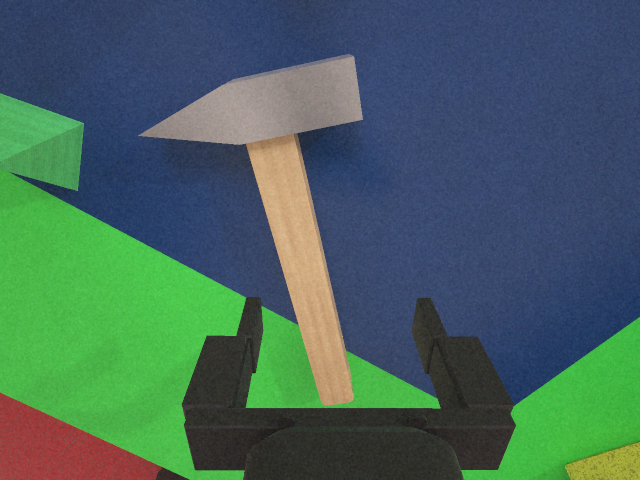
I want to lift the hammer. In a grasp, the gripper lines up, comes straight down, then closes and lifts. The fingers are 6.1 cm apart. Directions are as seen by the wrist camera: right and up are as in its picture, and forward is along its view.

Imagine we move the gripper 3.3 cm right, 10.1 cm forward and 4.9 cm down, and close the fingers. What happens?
A finger hits the hammer on the way in.

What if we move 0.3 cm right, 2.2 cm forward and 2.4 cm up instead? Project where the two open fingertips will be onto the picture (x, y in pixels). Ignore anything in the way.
(276, 252) and (408, 253)

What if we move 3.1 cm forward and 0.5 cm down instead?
(272, 312) and (397, 312)

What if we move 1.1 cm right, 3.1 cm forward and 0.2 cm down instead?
(294, 306) and (420, 307)

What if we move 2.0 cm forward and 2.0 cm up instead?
(268, 262) and (403, 262)
